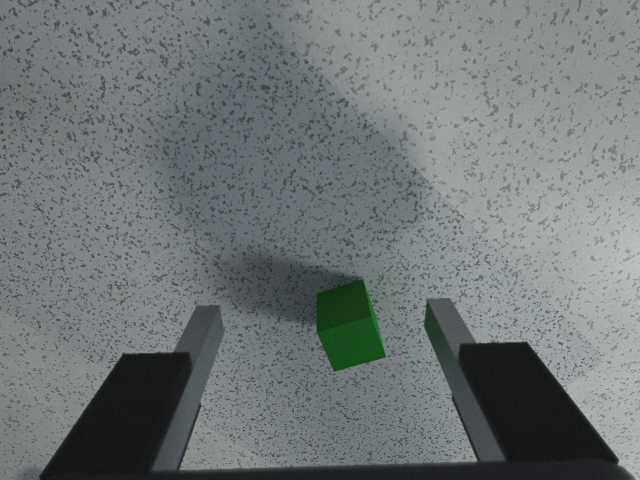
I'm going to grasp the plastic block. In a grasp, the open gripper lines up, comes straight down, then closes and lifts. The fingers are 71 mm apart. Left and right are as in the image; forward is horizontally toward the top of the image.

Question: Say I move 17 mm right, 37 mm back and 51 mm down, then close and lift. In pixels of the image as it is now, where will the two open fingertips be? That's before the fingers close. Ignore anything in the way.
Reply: (286, 317) and (423, 313)

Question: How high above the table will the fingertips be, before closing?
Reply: 16 mm

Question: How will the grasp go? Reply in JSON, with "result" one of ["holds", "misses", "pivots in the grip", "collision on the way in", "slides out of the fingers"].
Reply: {"result": "holds"}

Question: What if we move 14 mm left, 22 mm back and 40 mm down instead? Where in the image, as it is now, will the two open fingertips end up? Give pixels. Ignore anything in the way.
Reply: (216, 305) and (366, 300)

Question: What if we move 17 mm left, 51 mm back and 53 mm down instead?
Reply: (223, 337) and (356, 333)
